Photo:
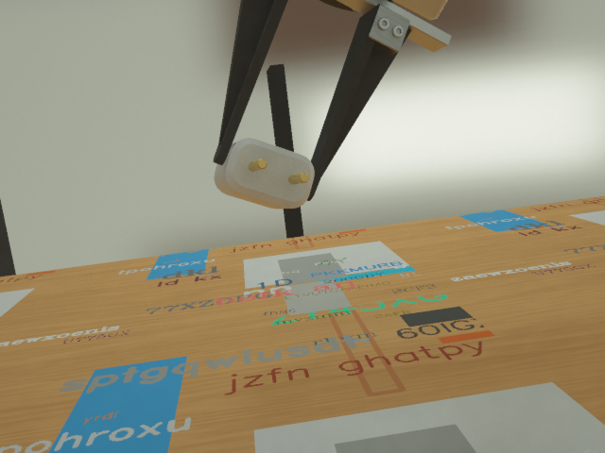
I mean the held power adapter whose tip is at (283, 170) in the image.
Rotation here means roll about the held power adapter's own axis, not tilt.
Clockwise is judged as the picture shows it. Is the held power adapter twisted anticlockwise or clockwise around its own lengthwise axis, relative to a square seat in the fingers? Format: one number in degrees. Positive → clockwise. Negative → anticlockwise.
-5
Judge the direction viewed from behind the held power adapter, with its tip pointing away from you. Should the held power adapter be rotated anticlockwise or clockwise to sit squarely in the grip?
anticlockwise
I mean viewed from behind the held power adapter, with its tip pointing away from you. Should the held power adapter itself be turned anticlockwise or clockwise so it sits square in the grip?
anticlockwise
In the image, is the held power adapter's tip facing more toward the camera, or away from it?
toward
